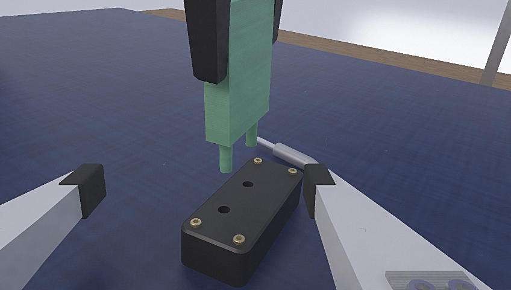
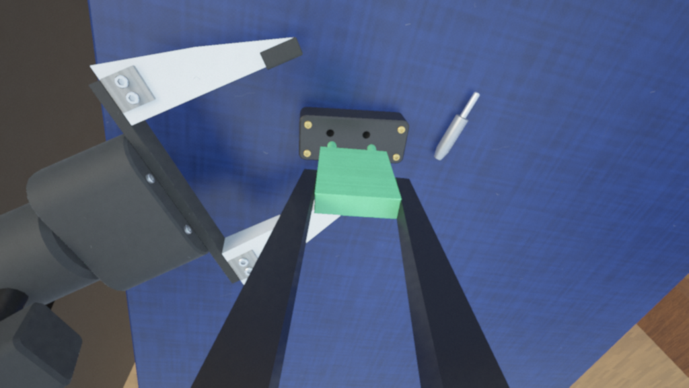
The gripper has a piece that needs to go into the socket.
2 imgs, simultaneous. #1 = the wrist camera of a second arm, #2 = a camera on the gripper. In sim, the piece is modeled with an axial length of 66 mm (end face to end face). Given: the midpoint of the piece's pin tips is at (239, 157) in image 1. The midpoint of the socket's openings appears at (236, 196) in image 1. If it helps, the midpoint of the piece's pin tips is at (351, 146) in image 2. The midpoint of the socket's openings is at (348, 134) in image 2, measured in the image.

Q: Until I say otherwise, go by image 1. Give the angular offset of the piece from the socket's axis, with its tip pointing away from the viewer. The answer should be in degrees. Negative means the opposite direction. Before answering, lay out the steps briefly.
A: If it were straight, the piece would be seen about 61° from end-on
It's seen about 58° from end-on
Its back end leans 61 - 58 = 3° toward the viewer, so its tip points away from the viewer
=> 3
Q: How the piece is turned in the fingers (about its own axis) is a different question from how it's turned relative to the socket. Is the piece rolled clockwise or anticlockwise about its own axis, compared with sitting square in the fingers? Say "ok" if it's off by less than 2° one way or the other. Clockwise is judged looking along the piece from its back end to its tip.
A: ok
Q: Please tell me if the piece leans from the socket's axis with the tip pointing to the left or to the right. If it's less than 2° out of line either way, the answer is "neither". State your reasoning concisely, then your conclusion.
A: Tip at (239, 157)
50 mm back along its center line: (240, 39)
If it were straight, that would be at (247, 38)
The difference has a component of 6.8 px to the left
At about 2.74 px/mm, that's 6.8 / 2.74 = 2.5 mm
Its back end leans asin(2.5 / 50) = 3° that way, so its tip points to the right
=> right
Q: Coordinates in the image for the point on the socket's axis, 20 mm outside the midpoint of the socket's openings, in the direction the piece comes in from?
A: (239, 157)
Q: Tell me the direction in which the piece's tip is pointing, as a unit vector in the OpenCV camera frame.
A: [-0.03, 0.87, 0.50]
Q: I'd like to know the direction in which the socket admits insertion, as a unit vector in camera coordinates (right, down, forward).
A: [-0.08, 0.89, 0.45]
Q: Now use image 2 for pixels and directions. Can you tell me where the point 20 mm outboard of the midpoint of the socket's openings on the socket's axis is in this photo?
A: (351, 146)
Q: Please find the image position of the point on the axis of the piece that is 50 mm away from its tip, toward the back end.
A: (355, 188)
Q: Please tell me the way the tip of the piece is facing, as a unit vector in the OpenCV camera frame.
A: [-0.02, -0.51, 0.86]
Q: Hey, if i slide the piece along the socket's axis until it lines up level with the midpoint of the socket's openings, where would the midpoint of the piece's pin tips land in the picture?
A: (348, 133)
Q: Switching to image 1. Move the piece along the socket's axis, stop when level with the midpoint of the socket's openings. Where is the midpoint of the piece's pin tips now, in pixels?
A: (236, 196)
